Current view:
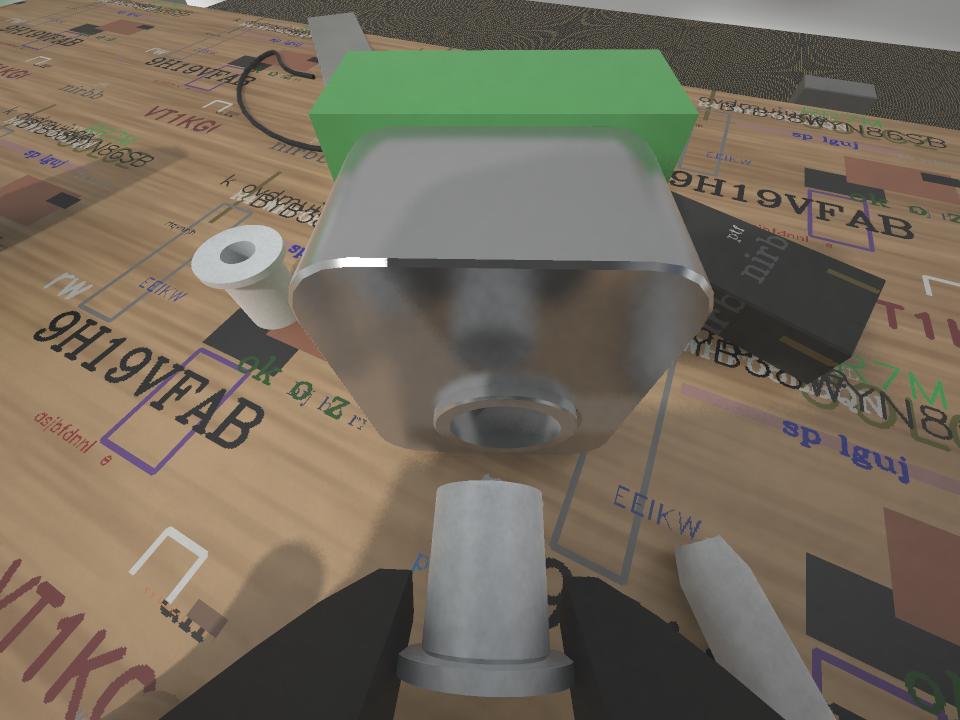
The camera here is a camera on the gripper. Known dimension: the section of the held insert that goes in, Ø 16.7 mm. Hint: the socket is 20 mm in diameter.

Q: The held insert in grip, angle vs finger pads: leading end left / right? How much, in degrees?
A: 0°
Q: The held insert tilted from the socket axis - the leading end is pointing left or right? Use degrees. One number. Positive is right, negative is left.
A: 0
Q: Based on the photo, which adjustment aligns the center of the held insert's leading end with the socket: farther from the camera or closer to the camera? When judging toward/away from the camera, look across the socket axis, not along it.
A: farther
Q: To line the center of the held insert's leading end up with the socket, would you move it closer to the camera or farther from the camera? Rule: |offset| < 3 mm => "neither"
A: neither
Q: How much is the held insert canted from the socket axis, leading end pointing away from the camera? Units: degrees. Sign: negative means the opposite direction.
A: 0
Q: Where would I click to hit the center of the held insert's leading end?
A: (489, 493)
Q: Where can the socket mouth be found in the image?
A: (504, 430)
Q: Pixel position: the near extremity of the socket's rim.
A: (505, 406)
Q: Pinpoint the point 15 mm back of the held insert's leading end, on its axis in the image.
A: (486, 606)
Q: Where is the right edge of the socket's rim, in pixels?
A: (560, 431)
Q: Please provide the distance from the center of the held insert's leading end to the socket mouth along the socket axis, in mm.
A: 11.5
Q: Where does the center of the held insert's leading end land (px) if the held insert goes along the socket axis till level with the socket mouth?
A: (490, 426)
